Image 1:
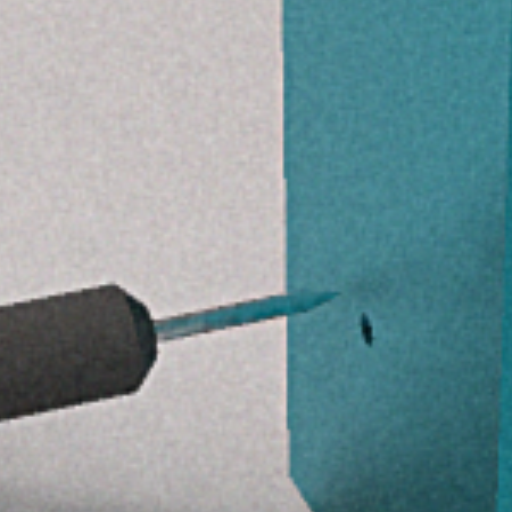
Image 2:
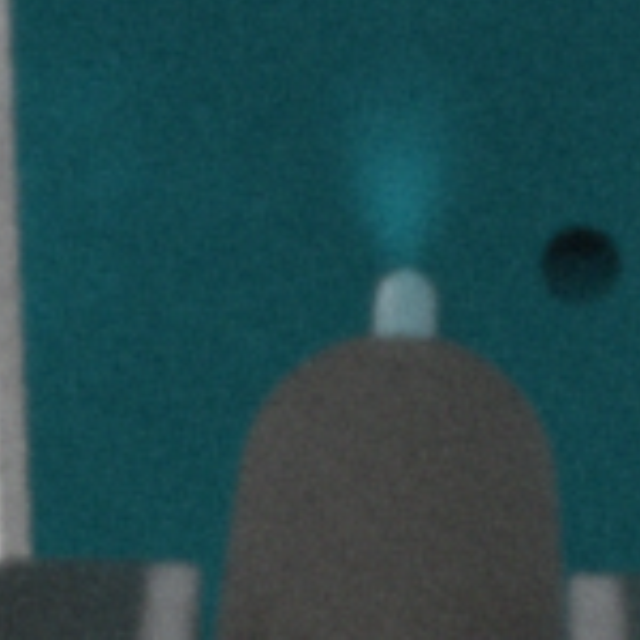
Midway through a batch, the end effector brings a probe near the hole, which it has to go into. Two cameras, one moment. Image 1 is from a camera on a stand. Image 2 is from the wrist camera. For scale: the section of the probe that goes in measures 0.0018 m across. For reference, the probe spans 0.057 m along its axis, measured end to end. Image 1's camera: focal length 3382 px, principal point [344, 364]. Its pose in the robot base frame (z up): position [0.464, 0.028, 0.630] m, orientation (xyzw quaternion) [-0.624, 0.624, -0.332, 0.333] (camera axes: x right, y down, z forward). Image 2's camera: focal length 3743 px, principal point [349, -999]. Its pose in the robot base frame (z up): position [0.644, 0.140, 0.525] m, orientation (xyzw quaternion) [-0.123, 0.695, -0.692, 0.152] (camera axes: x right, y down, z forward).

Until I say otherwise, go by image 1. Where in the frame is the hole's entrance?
[366, 329]
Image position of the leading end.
[338, 293]
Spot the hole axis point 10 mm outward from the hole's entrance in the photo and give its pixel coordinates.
[246, 356]
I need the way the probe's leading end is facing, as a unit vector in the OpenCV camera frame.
[0.93, -0.20, 0.29]
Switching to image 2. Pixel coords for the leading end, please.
[406, 272]
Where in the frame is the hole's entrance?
[580, 266]
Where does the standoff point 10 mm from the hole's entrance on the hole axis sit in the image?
[595, 378]
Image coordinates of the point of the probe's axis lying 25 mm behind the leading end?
[393, 601]
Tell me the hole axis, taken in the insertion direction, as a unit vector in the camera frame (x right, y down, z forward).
[0.02, 0.00, 1.00]
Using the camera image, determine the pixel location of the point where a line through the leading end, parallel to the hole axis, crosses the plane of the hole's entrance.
[406, 271]
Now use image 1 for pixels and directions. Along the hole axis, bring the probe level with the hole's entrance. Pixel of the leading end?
[340, 293]
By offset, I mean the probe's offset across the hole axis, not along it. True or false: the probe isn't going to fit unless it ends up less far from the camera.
True
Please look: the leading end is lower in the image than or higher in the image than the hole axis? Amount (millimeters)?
Higher, 3.2 mm
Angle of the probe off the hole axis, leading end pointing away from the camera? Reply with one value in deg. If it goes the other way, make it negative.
-0.6
